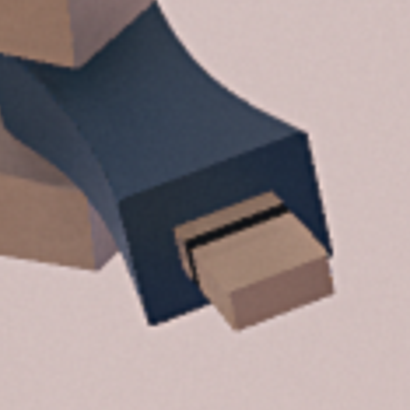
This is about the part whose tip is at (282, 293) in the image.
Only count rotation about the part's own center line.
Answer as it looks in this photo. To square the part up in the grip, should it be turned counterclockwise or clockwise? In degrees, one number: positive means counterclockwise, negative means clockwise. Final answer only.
-7
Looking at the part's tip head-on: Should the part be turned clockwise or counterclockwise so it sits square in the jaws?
clockwise
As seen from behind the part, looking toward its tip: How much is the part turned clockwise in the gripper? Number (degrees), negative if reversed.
7
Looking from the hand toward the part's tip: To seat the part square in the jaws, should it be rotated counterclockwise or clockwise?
counterclockwise
